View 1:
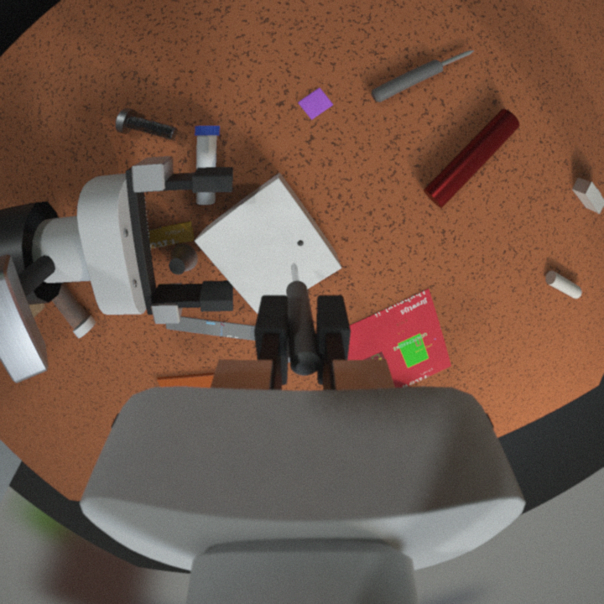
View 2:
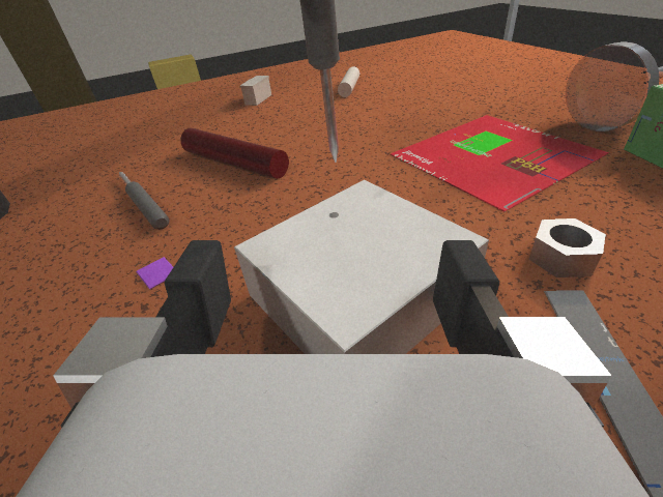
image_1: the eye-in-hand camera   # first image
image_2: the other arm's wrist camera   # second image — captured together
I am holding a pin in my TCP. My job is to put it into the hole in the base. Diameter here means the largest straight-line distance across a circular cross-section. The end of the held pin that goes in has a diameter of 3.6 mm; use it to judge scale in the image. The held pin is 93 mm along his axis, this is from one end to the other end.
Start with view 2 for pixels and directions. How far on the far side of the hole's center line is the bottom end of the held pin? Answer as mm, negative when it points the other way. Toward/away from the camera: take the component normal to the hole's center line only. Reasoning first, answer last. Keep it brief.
View 2: leading end at [335, 162], hole at [333, 215]
View 1: leading end at [293, 262], hole at [300, 243]
Let g be the gap along the axis, d the offset away from view 2's camera, and s the offset to the right in view 2
s ≈ 2.8 mm
In view 2 it looks 20.4 mm out along the axis: 0.82 g + 0.57 d - 0.01 s = 20.4
In view 1 it looks -4.9 mm across the axis (right is positive): 0.99 d - 0.13 s = -4.9
Solving: g = 28.1 mm, d = -4.6 mm
Answer: -4.6
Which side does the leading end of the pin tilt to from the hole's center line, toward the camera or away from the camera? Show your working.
If it were straight, the pin would be seen about 63° from end-on
It's seen about 65° from end-on
Its tail end leans 65 - 63 = 2° away from the camera, so its leading end points toward the camera
Answer: toward
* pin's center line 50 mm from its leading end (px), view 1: [298, 304]
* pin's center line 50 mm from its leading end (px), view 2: [318, 11]
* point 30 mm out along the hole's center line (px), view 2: [327, 152]
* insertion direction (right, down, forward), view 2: [0.09, 0.77, 0.64]
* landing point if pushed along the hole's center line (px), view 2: [340, 220]
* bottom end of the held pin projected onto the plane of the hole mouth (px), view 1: [293, 246]
